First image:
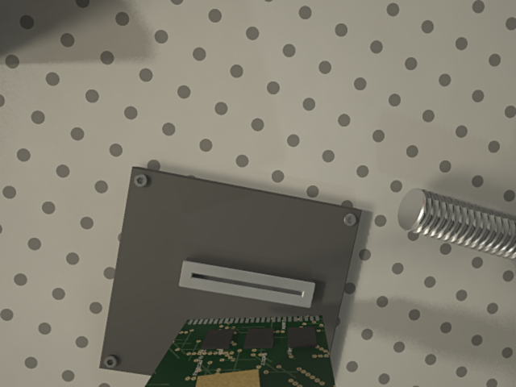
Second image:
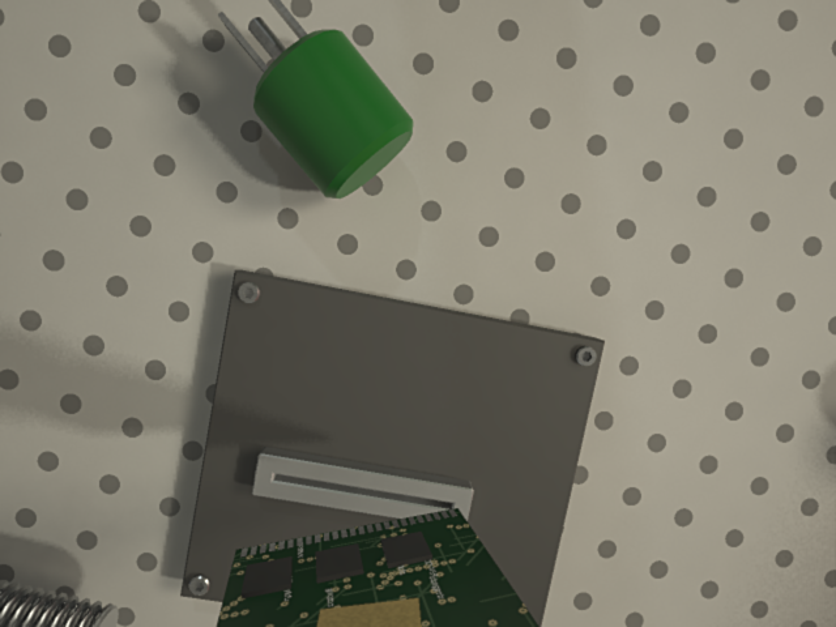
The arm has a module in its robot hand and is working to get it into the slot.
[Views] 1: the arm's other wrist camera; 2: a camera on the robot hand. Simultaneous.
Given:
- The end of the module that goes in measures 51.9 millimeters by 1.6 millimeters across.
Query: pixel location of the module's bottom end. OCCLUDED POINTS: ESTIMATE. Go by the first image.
x=253, y=319
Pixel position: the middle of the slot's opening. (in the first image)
x=248, y=285
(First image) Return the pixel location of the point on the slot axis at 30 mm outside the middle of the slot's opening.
x=249, y=314
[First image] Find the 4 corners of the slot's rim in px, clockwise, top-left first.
x=193, y=273, x=302, y=292, x=301, y=296, x=192, y=277
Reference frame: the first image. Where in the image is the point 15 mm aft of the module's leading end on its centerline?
x=248, y=341
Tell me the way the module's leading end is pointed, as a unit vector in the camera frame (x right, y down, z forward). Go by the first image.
[0.11, -0.12, 0.99]
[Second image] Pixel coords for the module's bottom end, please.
x=352, y=530
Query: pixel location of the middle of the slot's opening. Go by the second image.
x=364, y=492
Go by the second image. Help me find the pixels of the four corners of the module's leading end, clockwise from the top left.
x=239, y=548, x=455, y=508, x=455, y=514, x=239, y=555
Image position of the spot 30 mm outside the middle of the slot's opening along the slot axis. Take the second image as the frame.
x=357, y=548
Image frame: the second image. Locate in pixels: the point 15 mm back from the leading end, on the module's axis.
x=358, y=564
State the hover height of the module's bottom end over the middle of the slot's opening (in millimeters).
27.5
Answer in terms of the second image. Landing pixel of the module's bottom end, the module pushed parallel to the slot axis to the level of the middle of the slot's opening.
x=359, y=482
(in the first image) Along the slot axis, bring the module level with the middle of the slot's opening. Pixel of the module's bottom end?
x=251, y=291
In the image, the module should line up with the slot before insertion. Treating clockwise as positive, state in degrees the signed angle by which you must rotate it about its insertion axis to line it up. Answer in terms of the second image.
+16.0°
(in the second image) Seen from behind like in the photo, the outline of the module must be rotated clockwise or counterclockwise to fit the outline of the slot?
clockwise
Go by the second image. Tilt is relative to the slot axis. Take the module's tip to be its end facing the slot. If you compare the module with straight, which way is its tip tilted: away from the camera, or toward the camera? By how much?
Away from the camera, 2.9 degrees
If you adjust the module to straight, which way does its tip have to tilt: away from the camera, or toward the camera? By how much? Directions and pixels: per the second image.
Toward the camera, 2.9 degrees
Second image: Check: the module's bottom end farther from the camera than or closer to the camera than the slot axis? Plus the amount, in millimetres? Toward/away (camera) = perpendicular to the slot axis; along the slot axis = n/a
2.8 mm closer
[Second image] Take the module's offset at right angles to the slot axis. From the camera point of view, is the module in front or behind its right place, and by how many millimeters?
In front, 2.8 mm
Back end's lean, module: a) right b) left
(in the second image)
a
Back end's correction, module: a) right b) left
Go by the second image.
b
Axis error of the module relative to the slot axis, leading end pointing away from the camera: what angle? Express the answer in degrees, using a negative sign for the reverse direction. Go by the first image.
-1.1
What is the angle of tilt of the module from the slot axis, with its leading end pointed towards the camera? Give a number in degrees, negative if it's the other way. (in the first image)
1.1
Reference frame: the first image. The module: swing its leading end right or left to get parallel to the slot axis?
Left
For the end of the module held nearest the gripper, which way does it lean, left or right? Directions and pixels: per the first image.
left
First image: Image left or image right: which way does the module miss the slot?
Image right
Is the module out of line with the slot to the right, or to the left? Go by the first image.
right
